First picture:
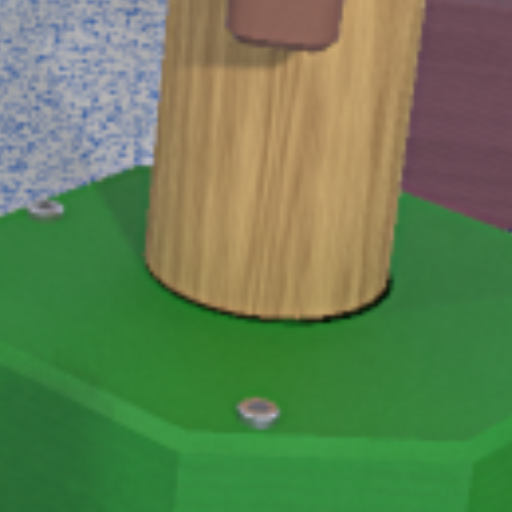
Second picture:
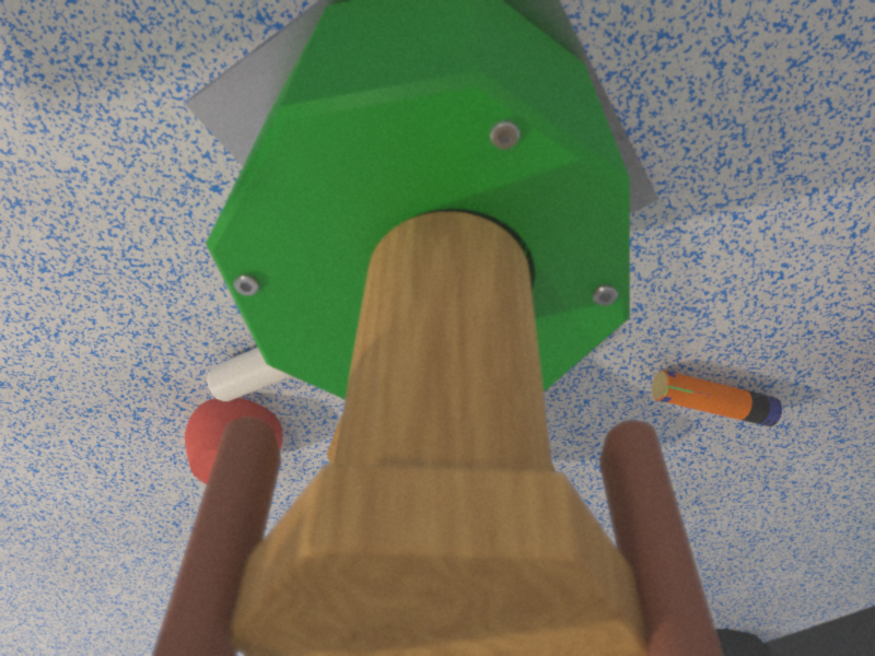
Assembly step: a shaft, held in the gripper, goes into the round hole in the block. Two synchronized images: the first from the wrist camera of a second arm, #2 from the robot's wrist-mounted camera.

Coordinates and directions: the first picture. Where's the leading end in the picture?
(265, 262)
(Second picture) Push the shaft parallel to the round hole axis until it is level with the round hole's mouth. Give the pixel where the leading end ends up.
(448, 277)
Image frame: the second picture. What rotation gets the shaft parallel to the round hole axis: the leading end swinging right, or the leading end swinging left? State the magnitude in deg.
0.7° left
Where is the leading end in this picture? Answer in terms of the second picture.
(448, 280)
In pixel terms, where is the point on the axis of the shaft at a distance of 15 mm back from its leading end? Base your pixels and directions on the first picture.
(278, 151)
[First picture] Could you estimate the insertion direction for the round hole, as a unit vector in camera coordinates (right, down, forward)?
[-0.08, 0.92, 0.38]
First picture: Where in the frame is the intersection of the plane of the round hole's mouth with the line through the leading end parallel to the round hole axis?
(264, 271)
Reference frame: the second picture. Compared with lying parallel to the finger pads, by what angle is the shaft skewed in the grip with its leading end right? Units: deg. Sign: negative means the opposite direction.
1.2
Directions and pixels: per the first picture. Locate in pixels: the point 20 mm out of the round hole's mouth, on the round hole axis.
(285, 119)
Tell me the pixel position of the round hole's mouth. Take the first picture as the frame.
(268, 268)
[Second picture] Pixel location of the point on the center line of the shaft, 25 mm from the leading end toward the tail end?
(445, 376)
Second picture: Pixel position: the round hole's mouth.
(453, 278)
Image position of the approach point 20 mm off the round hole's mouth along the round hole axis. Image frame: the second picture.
(453, 351)
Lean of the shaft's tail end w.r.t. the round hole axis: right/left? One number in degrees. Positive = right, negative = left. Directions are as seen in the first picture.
0.1
